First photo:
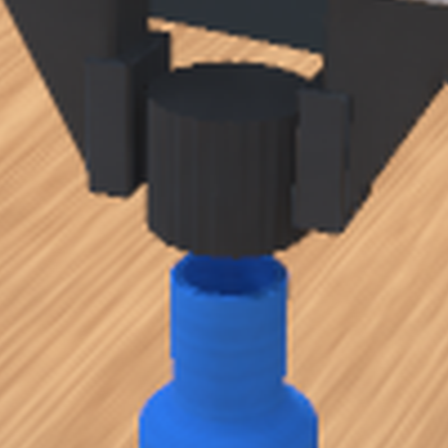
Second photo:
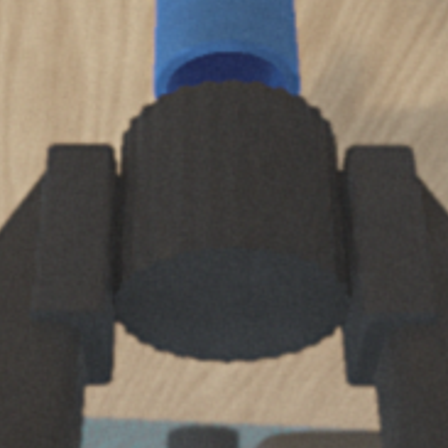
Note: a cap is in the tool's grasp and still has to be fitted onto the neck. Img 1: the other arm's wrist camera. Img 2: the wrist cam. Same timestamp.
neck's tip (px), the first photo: [229, 271]
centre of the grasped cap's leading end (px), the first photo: [230, 220]
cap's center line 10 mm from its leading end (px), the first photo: [231, 150]
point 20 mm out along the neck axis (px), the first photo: [231, 133]
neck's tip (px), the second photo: [226, 91]
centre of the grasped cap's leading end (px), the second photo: [228, 149]
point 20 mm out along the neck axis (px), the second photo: [230, 254]
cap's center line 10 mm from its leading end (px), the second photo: [230, 232]
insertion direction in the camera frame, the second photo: [0.01, -0.78, 0.62]
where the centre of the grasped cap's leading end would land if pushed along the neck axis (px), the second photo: [226, 91]
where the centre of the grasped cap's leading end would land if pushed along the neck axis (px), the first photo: [229, 271]
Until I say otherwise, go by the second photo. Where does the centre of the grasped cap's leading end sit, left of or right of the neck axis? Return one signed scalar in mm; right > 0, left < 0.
0.0
